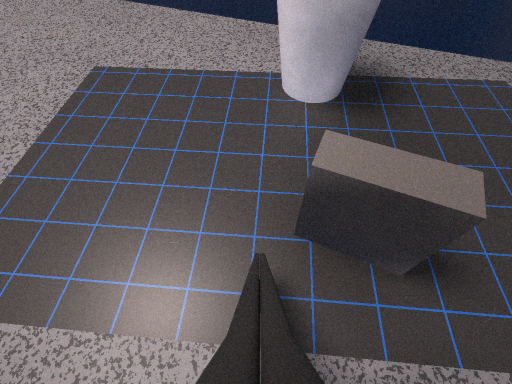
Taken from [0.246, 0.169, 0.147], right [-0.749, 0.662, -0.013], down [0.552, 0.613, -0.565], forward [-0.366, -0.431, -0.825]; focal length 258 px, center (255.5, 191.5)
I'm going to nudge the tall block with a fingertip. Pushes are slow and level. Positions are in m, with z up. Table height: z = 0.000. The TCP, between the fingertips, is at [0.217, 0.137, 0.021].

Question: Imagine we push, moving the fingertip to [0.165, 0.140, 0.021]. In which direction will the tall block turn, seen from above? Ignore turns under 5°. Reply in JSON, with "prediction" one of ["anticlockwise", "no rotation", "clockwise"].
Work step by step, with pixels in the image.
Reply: The push goes from [259, 264] to [333, 207].
In the image, it goes mostly right.
The center of mass is at [367, 210]. Projected to the push's height, it's at [359, 221].
The push's line passes above the center of mass.
Pushing right, above the center of mass, turns it clockwise.
Answer: {"prediction": "clockwise"}

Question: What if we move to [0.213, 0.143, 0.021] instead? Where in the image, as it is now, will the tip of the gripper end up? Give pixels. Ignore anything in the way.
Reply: [274, 268]

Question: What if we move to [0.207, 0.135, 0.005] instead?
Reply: [270, 260]

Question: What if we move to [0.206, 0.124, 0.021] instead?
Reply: [260, 233]

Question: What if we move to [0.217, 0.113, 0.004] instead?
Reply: [232, 243]

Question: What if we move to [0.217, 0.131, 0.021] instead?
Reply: [252, 256]
